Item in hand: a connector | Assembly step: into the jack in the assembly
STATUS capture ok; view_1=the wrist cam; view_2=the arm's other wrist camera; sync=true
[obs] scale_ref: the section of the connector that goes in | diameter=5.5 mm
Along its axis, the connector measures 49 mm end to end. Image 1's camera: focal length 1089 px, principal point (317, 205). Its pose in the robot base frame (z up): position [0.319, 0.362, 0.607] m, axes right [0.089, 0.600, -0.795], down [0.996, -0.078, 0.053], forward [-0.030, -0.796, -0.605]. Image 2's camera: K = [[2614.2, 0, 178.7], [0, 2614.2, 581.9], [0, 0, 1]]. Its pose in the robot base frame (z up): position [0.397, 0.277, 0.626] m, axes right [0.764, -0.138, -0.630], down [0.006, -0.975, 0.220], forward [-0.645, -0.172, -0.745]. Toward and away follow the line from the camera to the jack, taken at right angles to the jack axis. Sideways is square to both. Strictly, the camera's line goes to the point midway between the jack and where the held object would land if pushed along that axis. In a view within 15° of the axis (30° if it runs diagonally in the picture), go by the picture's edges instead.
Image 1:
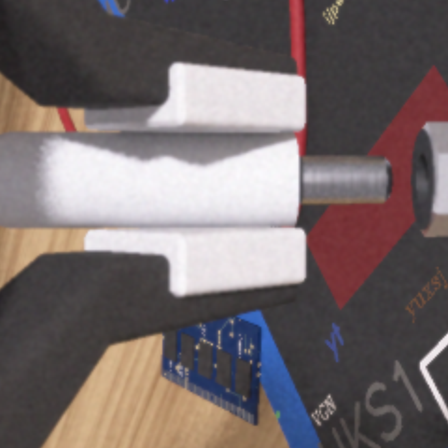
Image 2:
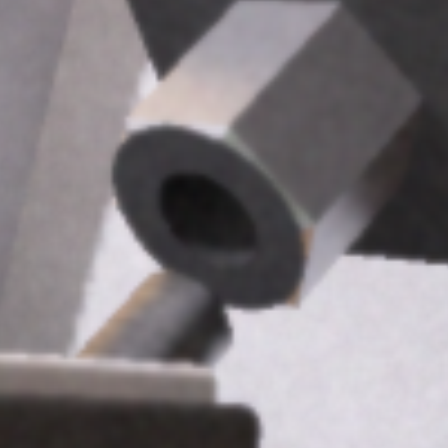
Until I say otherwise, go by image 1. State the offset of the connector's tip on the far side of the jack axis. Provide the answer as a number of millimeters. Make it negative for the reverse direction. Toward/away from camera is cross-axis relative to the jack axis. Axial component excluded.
2.9
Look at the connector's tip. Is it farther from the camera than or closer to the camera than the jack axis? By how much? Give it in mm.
2.9 mm farther
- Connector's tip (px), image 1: (389, 179)
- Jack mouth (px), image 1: (422, 179)
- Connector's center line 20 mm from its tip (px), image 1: (213, 179)
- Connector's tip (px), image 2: (195, 305)
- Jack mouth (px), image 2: (208, 219)
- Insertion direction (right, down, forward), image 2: [0.54, -0.67, 0.51]
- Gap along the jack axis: 3.2 mm
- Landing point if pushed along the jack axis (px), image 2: (229, 266)
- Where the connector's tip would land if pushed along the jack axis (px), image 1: (416, 179)
